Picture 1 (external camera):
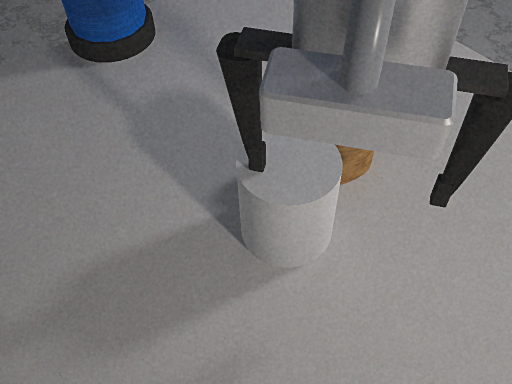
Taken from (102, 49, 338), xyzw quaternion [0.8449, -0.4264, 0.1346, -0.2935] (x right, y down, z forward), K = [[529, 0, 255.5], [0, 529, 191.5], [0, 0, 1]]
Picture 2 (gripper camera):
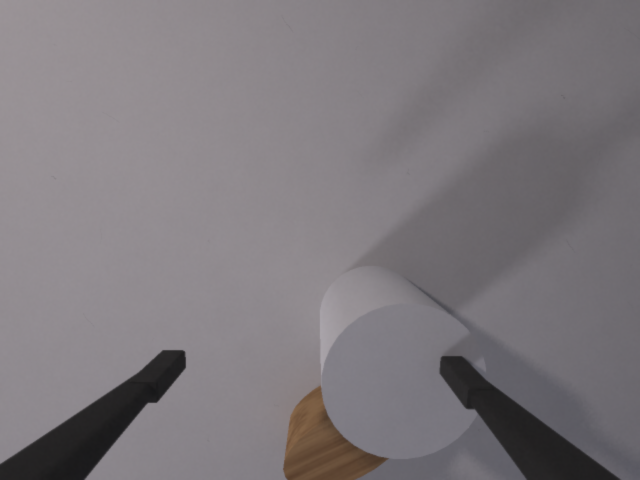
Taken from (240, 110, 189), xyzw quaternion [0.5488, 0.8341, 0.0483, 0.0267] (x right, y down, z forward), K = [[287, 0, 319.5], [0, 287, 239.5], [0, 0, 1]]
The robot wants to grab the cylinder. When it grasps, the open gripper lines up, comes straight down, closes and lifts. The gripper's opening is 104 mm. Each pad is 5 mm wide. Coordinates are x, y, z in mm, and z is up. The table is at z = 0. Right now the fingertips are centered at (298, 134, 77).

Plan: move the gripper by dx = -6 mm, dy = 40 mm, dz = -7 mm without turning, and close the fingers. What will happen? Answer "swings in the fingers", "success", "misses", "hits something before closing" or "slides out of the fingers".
success

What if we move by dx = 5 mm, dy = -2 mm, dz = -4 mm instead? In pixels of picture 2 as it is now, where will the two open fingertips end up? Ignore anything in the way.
(181, 364) and (426, 369)

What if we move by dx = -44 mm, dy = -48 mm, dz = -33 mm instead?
(156, 213) and (364, 218)
